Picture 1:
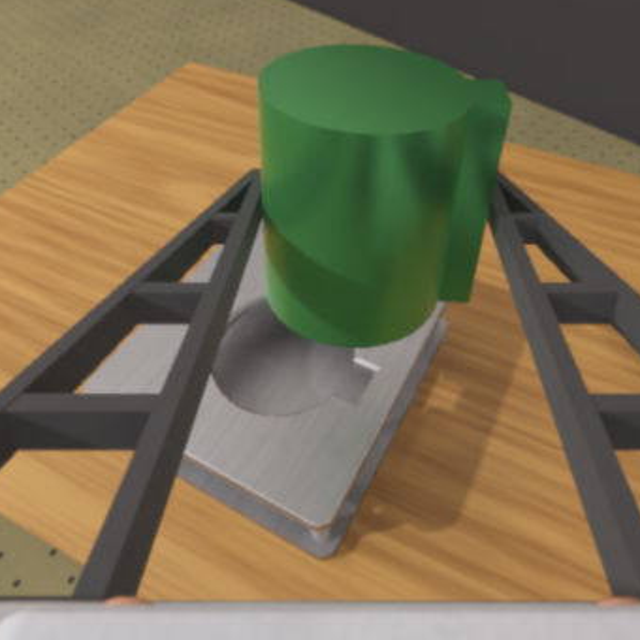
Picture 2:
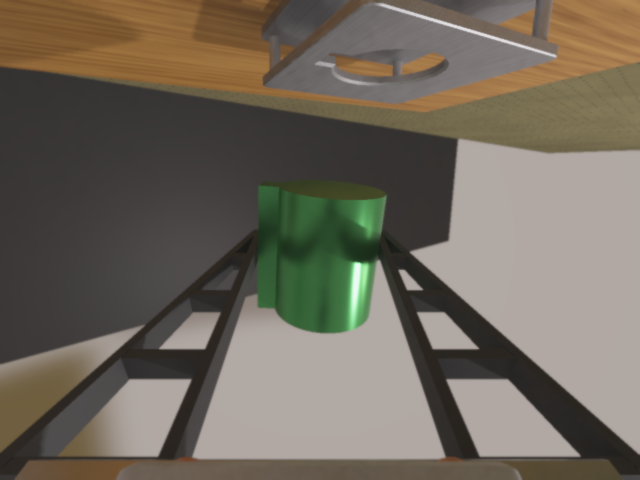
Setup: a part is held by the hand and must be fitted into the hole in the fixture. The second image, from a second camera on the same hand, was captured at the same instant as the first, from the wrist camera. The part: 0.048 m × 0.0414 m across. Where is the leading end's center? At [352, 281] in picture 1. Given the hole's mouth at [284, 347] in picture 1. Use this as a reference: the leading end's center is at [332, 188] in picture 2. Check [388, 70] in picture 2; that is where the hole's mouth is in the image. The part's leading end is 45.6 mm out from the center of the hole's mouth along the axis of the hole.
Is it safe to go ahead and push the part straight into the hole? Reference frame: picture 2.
Not yet. Tilt the part's rear end 5° to the right and 6° nearer to the camera, pivoting on its leading end. Twist it 27° clockwise, as seen from its rear end. Shift the part 20 mm to the right and 15 mm further from the camera. Then slide it straight in.
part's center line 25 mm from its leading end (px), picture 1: [359, 195]
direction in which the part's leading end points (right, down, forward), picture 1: [-0.07, 0.83, 0.55]
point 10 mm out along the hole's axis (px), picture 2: [386, 97]
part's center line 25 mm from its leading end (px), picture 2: [327, 249]
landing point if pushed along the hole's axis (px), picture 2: [334, 58]
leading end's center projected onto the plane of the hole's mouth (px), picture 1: [355, 386]
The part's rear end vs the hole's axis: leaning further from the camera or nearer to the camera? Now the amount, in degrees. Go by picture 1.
6° further
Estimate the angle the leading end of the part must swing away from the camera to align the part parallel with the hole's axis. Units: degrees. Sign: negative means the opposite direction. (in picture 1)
+6
